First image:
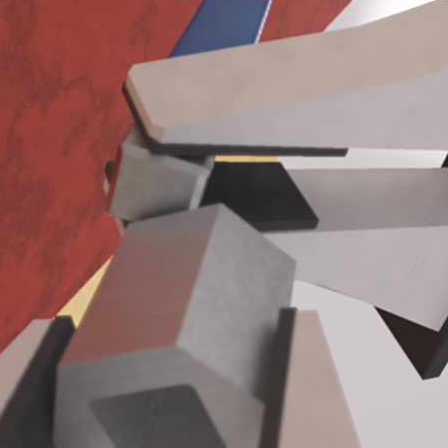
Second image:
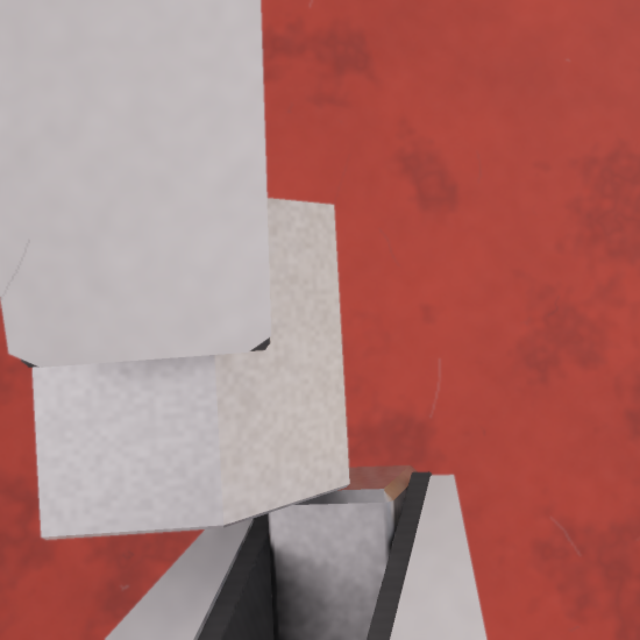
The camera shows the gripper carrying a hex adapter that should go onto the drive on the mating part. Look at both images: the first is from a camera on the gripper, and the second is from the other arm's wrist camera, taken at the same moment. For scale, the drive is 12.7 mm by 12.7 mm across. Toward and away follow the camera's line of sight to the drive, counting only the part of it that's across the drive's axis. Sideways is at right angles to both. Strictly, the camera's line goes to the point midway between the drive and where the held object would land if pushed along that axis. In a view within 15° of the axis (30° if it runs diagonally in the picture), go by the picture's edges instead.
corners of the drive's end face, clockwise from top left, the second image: (277, 492), (316, 468), (410, 465), (384, 489)
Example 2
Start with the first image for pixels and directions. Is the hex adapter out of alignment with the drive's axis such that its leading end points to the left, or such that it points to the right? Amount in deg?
right, 1°
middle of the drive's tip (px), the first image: (153, 195)
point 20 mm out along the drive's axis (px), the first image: (109, 291)
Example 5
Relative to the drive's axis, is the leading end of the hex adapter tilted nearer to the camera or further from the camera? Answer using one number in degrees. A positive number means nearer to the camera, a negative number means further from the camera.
+1
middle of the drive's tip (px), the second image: (348, 477)
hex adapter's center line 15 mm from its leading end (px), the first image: (183, 354)
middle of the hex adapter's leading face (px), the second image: (197, 496)
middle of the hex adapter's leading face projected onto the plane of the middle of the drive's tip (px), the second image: (198, 508)
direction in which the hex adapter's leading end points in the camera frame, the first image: [0.07, -0.49, 0.87]
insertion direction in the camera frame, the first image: [0.05, -0.49, 0.87]
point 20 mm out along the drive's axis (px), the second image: (339, 288)
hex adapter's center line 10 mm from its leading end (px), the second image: (192, 389)
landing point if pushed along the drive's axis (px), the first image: (207, 273)
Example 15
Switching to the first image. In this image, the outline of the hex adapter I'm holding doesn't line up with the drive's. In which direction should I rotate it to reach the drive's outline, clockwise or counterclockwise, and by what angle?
Clockwise, 35°.
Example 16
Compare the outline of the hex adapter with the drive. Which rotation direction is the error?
Counterclockwise
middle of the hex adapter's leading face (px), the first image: (206, 278)
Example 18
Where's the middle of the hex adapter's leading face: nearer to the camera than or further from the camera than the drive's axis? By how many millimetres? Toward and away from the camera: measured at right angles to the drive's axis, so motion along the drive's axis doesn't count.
further, 10 mm
